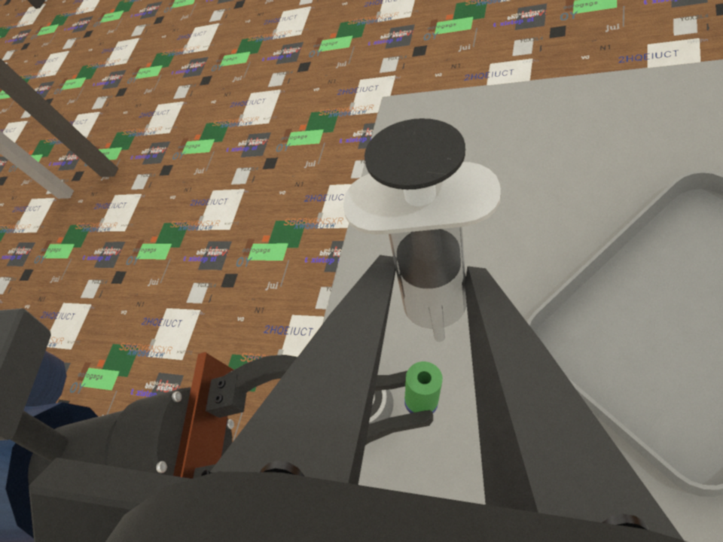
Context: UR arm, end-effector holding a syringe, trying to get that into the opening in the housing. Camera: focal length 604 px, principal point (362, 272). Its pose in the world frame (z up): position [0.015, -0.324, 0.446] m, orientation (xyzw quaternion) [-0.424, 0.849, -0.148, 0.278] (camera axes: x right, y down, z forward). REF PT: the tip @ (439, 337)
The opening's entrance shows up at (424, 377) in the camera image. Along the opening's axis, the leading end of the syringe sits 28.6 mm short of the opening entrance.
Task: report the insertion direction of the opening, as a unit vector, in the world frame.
[0.10, 0.32, -0.94]

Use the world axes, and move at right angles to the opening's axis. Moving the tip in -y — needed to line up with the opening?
no

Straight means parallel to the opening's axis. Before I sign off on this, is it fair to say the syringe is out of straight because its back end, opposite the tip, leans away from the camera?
Yes

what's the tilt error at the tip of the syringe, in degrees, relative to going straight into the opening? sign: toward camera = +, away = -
+2°

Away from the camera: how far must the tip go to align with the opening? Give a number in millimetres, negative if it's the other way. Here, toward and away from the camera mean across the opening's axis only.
-2

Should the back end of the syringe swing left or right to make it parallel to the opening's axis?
right

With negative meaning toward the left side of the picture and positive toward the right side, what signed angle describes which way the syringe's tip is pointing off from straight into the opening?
+9°

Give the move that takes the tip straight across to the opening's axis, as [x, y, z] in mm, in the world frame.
[0.7, 3.6, 1.3]

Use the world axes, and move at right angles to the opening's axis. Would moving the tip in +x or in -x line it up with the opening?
+x

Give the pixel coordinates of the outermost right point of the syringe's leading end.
(444, 337)

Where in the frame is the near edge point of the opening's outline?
(423, 384)

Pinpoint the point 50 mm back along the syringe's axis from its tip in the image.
(426, 241)

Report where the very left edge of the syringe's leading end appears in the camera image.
(434, 337)

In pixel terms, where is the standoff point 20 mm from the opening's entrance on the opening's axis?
(427, 352)

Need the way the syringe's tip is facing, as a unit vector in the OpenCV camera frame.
[0.17, 0.62, 0.76]

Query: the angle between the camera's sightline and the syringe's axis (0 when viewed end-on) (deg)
33°

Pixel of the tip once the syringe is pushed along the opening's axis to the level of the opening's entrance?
(433, 374)
